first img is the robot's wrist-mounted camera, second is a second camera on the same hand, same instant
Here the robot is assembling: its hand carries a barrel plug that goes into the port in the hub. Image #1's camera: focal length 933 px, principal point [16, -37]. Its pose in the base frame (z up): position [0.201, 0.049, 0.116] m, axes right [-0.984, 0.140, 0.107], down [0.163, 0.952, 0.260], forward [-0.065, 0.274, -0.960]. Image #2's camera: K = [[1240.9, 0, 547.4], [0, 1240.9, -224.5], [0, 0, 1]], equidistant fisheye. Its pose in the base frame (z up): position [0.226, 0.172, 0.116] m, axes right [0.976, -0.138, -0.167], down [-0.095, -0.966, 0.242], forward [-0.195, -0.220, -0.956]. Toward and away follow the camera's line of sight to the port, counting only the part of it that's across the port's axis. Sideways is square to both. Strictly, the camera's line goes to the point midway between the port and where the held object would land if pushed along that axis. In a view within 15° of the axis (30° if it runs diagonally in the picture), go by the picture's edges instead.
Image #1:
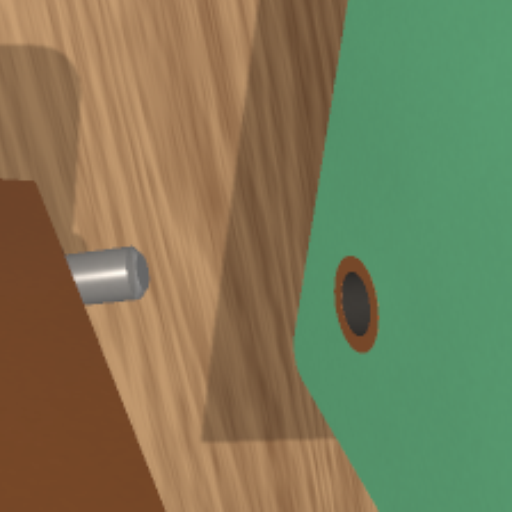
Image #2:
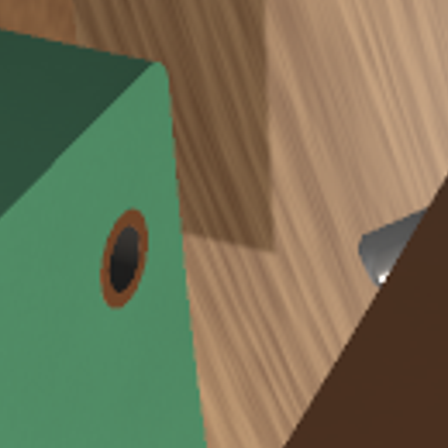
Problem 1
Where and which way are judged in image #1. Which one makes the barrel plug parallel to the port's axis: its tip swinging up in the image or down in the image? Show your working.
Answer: Tip at [142, 271]
10 mm back along its center line: [58, 281]
If it were straight, that would be at [50, 272]
The difference has a component of 8.8 px down in the image
At about 9.73 px/mm, that's 8.8 / 9.73 = 0.9 mm
Its back end leans asin(0.9 / 10) = 5° that way, so its tip points up in the image
=> Down
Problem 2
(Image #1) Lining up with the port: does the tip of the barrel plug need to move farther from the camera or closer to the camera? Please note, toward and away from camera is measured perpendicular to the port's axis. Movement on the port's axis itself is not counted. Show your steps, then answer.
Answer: Image #1: tip at [142, 271], port at [355, 303]
Image #2: tip at [366, 266], port at [124, 259]
Let g be the gap along the axis, d the offset away from image #1's camera, and s the offset downward in image #1
s ≈ -3.4 mm
In image #1 it looks 21.1 mm out along the axis: 0.9 g + 0.44 d + 0.01 s = 21.1
In image #2 it looks -4.3 mm across the axis (down is positive): -0.97 d - 0.25 s = -4.3
Solving: g = 20.9 mm, d = 5.3 mm
=> Closer
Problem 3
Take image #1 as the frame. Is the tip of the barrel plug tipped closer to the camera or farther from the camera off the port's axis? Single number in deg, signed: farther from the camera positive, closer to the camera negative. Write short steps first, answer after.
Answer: If it were straight, the barrel plug would be seen about 76° from end-on
It's seen about 109° from end-on
Its back end leans 109 - 76 = 33° farther from the camera, so its tip points closer to the camera
=> -33
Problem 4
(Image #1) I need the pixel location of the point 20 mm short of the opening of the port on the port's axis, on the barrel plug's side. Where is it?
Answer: [167, 305]
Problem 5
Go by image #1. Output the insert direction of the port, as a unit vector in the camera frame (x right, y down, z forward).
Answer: [0.99, 0.03, 0.12]
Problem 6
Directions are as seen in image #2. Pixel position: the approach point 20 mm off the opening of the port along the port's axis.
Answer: [334, 307]
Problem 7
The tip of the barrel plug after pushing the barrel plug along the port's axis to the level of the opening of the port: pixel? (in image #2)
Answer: [153, 220]
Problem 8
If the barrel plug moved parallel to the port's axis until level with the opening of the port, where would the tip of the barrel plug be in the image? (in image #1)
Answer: [329, 270]
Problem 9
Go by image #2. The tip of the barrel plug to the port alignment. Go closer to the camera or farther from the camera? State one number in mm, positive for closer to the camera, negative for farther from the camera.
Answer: 4.7
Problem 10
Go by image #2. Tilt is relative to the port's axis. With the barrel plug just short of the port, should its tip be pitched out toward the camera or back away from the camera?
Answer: Back away from the camera
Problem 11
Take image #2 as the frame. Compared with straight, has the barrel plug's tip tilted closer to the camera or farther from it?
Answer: Closer to the camera.
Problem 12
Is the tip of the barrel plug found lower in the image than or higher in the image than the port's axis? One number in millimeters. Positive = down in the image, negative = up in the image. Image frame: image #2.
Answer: -4.2
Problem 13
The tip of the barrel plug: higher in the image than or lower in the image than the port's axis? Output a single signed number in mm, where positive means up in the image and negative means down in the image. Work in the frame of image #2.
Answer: 4.2
